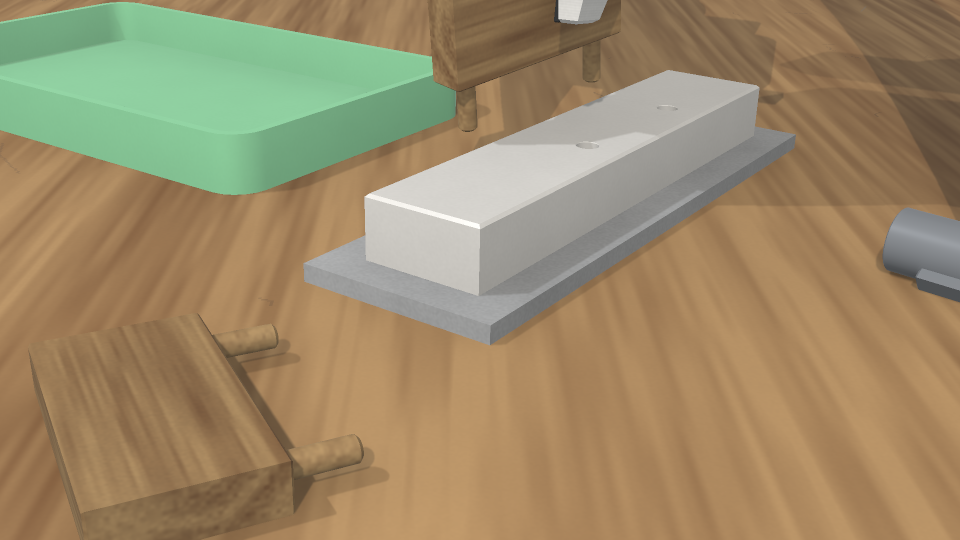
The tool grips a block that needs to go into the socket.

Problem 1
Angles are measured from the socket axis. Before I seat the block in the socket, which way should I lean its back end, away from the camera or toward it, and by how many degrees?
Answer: Away from the camera, by 8 degrees.

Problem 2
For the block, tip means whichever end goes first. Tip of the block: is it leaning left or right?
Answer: Right.

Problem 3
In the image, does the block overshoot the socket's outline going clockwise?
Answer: Yes.

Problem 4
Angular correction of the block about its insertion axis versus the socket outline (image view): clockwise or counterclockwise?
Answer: counterclockwise

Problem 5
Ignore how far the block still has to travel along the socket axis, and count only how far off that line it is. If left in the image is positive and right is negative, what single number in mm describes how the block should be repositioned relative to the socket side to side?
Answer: -23.5 mm

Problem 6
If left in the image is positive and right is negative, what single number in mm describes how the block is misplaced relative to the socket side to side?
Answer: +23.5 mm

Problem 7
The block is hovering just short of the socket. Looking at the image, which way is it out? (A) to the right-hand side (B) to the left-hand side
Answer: B
